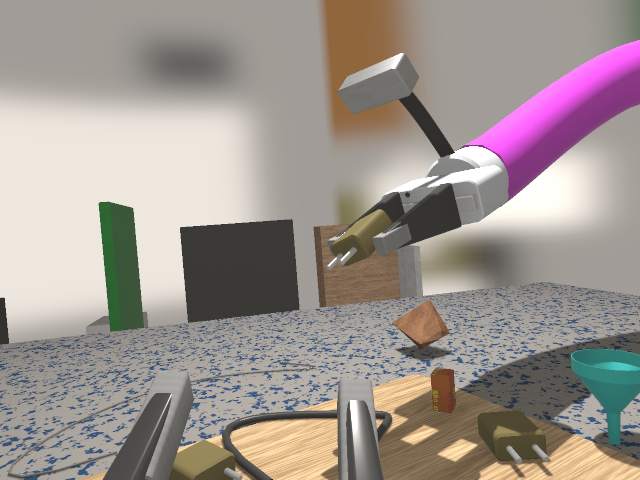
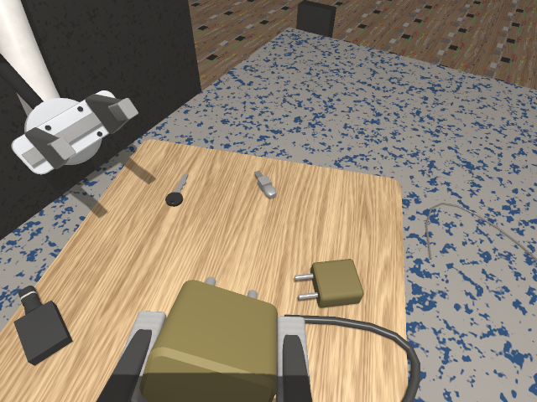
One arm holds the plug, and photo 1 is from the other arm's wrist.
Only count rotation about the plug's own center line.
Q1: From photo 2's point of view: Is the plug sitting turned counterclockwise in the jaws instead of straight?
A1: No
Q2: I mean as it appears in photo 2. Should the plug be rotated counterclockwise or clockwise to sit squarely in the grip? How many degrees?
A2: 17° counterclockwise
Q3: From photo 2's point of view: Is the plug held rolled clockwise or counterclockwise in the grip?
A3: Clockwise
